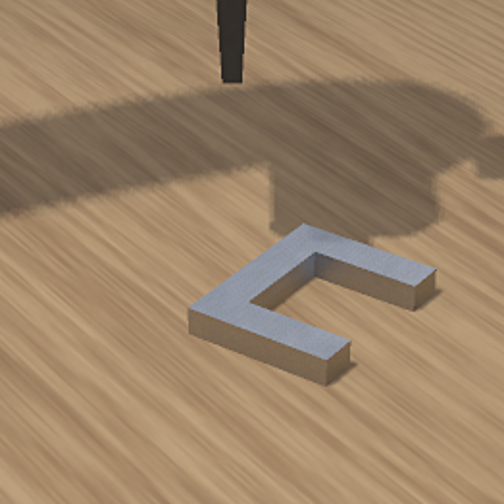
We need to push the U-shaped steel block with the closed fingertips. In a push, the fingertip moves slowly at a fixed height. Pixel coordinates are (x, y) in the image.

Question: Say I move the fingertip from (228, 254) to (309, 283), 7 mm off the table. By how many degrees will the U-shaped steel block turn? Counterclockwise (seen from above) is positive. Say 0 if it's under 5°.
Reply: -18
